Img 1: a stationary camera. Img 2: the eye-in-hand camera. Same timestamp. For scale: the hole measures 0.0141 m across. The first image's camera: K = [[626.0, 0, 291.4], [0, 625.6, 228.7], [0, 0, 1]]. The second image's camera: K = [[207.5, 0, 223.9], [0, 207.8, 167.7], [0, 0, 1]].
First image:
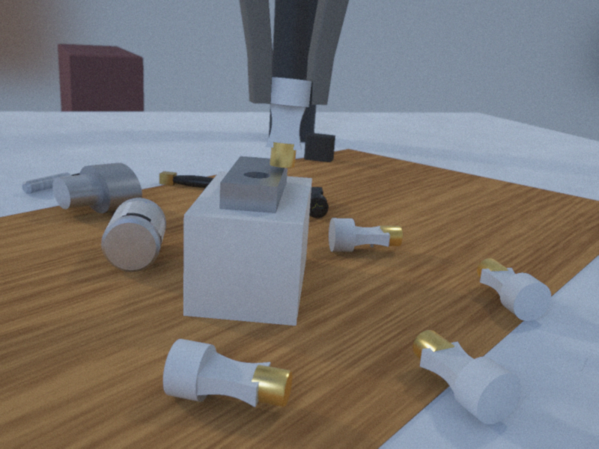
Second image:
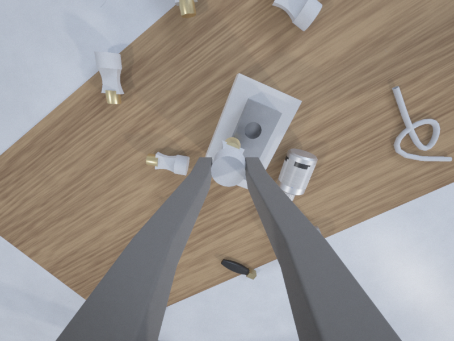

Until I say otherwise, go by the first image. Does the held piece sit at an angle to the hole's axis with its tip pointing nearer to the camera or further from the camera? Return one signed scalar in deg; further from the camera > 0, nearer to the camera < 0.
-6
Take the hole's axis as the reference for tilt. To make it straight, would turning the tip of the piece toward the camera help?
No
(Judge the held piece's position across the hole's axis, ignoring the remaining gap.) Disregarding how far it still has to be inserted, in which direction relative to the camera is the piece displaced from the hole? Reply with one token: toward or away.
away
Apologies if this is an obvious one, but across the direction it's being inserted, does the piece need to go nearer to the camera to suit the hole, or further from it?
nearer
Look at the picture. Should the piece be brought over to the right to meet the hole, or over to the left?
left
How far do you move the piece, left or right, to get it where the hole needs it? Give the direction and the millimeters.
13 mm left
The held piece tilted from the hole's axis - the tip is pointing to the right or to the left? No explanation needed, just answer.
left
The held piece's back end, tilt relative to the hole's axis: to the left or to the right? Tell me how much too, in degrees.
right, 2 deg
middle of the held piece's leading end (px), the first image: (282, 166)
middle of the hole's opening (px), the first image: (257, 175)
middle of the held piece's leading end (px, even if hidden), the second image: (232, 144)
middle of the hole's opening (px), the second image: (253, 130)
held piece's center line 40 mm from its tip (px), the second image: (228, 167)
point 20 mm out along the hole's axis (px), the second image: (255, 136)
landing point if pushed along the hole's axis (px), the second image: (232, 144)
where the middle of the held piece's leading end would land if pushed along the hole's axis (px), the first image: (281, 169)
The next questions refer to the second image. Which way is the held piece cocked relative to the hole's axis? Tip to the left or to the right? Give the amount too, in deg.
right, 5 deg
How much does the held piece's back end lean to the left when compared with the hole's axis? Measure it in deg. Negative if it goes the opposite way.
5
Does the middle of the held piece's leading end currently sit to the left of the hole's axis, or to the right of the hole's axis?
left
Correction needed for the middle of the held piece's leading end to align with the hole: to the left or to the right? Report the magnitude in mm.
right, 19 mm
